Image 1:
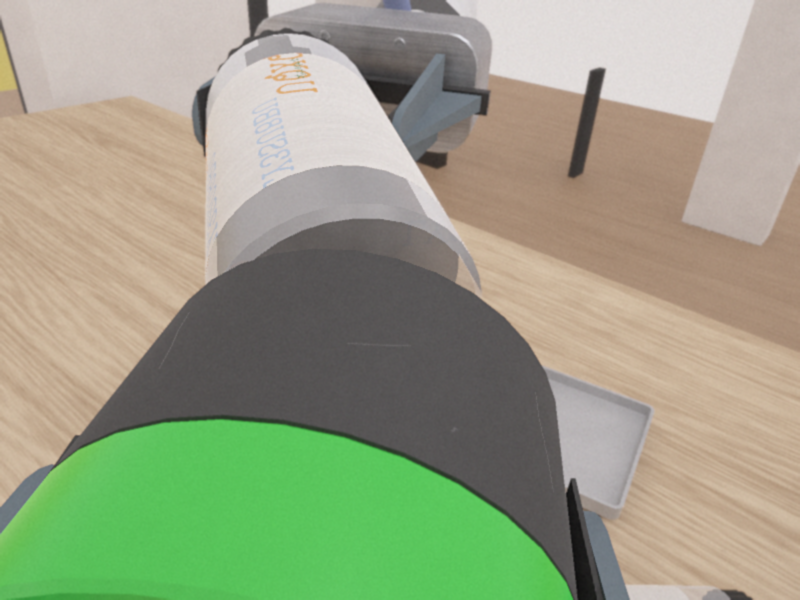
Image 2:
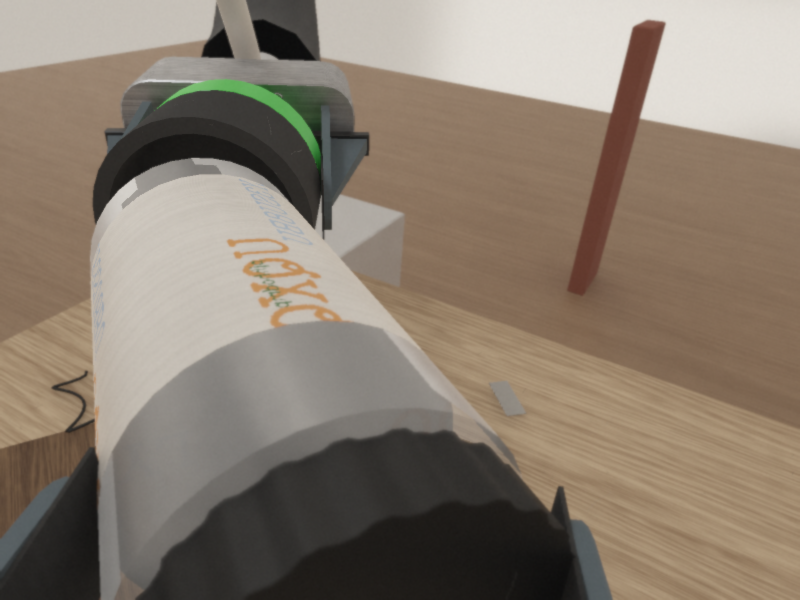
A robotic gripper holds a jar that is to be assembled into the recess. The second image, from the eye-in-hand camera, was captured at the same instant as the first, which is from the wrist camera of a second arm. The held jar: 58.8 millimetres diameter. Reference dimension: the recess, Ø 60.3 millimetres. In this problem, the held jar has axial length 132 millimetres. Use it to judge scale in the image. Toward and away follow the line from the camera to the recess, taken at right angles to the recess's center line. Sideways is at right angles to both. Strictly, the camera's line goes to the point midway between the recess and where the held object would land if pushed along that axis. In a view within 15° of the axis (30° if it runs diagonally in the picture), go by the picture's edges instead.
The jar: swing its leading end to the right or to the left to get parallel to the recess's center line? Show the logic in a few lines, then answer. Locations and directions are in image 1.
Leading end at [352, 332]
50 mm back along its center line: [319, 214]
If it were straight, that would be at [389, 227]
The difference has a component of 70.1 px to the left
At about 3.64 px/mm, that's 70.1 / 3.64 = 19.3 mm
Its back end leans asin(19.3 / 50) = 23° that way, so its leading end points to the right
Answer: Left
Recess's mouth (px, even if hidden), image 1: [352, 425]
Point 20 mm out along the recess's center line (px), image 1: [372, 355]
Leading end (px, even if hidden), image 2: [203, 256]
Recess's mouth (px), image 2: [205, 225]
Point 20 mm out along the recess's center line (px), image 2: [189, 253]
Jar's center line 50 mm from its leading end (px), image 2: [238, 340]
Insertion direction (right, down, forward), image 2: [-0.04, -0.53, 0.85]
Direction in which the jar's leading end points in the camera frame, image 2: [-0.42, -0.44, 0.79]
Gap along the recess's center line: 24.6 mm
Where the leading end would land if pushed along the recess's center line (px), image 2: [220, 221]
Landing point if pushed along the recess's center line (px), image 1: [323, 414]
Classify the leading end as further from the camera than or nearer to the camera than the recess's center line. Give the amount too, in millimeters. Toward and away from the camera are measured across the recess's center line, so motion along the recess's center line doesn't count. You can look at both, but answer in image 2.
Nearer, 3.9 mm
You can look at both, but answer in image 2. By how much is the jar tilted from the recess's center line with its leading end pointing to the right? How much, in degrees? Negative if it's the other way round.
-17
